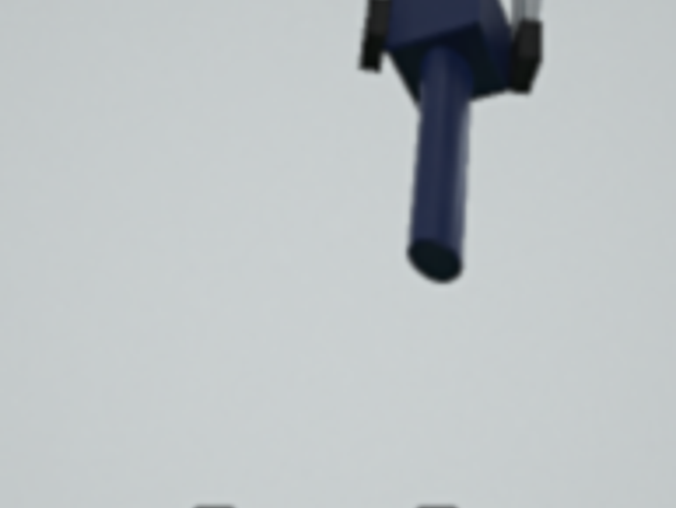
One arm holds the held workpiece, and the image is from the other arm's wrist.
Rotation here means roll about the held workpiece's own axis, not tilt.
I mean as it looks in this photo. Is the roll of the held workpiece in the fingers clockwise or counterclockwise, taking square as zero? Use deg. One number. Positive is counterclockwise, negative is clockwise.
31.6
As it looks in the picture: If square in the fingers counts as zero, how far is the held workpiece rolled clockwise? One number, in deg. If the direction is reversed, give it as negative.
-31.6
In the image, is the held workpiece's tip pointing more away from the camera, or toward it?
toward
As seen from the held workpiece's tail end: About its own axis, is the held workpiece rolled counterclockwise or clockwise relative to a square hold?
clockwise
